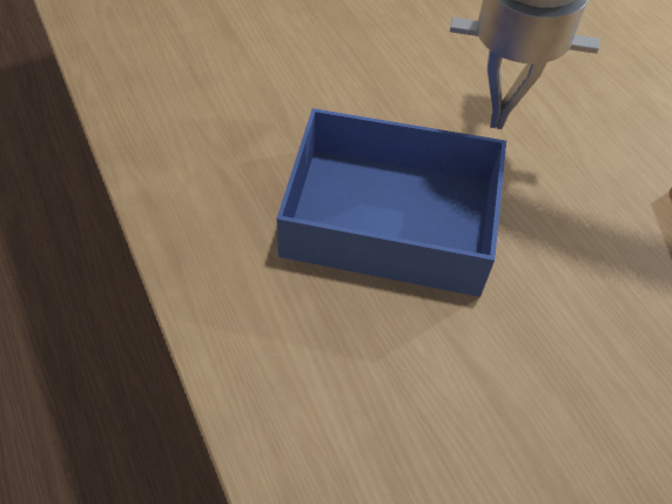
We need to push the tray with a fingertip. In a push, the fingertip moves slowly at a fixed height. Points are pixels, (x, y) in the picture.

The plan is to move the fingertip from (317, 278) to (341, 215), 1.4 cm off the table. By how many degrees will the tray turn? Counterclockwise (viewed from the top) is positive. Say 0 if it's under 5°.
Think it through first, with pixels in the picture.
In the picture, it goes mostly up.
The center of mass is at (391, 204).
The push's line passes left of the center of mass.
Pushing up, left of the center of mass, turns it clockwise.
Answer: -17
